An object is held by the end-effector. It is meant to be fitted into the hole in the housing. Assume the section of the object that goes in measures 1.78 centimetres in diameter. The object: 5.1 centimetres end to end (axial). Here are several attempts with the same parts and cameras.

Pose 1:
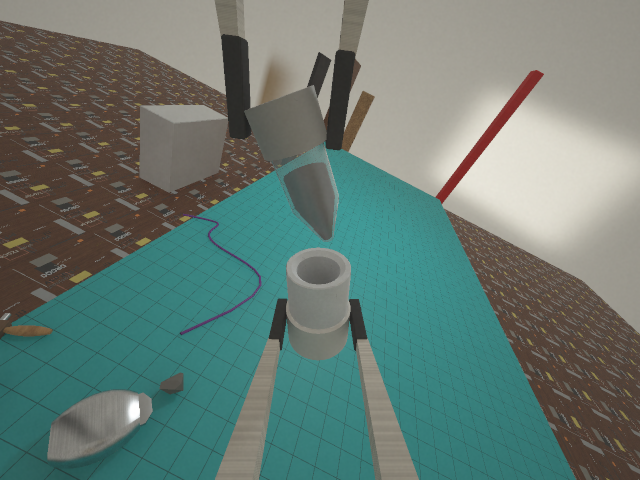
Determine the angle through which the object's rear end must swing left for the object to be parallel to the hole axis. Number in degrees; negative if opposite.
-18

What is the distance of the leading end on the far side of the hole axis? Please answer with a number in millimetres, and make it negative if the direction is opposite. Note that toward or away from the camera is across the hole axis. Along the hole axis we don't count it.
1.7

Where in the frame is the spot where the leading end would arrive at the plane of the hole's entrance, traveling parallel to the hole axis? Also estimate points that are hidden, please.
x=327, y=263

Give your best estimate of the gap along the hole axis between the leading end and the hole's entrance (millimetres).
12.3 mm

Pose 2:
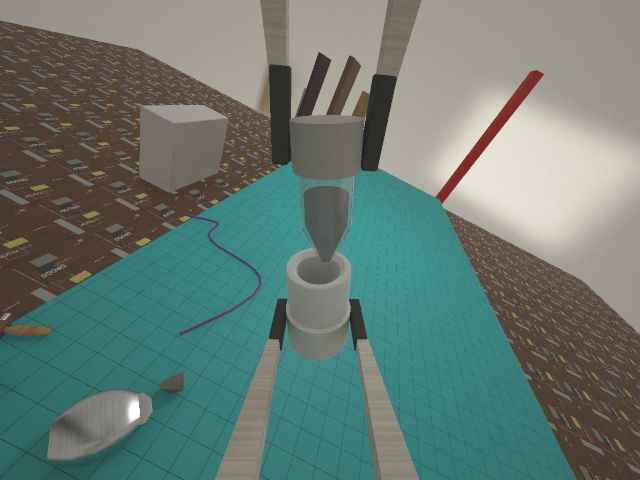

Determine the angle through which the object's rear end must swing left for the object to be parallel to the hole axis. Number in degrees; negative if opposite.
-1

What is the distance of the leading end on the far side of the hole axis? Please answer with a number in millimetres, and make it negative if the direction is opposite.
-3.2

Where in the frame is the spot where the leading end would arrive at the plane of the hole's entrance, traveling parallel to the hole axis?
x=325, y=270

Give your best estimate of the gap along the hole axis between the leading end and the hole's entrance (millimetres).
5.0 mm

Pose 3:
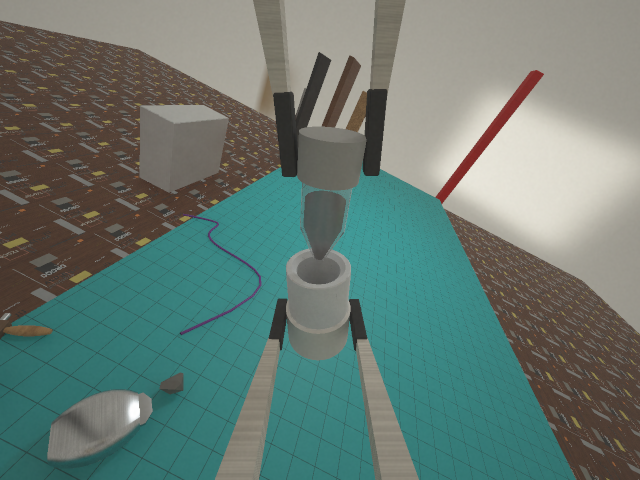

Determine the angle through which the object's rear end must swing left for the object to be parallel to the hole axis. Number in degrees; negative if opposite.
5

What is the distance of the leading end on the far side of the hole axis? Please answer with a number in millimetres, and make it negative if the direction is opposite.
4.3

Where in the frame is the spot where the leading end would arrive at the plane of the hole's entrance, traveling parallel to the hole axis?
x=318, y=259

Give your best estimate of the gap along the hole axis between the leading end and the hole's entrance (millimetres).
0.3 mm

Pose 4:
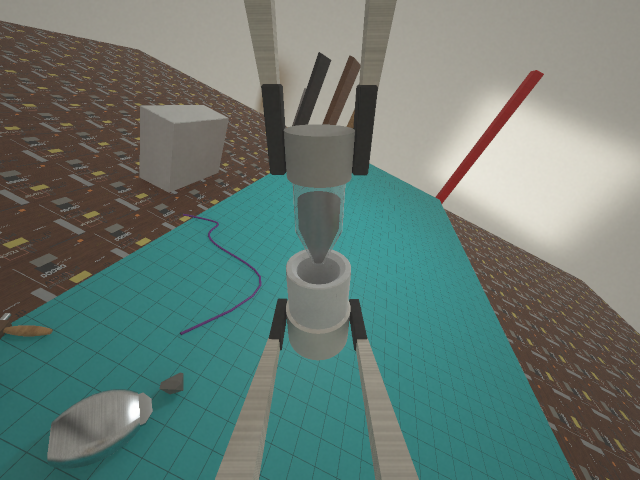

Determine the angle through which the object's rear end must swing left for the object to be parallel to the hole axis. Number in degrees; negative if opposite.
0

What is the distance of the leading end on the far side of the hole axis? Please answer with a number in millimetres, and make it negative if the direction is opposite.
0.0

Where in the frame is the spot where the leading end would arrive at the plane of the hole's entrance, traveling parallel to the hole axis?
x=318, y=265

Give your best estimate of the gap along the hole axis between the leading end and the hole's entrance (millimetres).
1.8 mm

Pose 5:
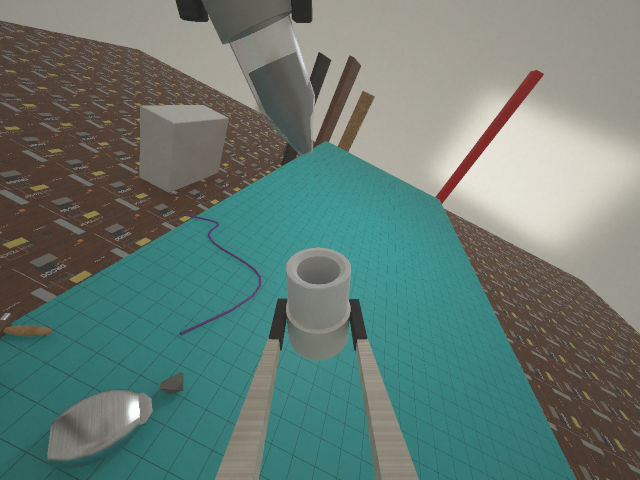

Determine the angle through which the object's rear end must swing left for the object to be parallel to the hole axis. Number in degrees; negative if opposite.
-20

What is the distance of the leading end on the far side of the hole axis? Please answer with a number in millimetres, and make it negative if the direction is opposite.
11.0

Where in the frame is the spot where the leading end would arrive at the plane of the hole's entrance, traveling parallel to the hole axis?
x=308, y=250

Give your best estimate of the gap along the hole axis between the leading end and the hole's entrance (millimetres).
42.8 mm
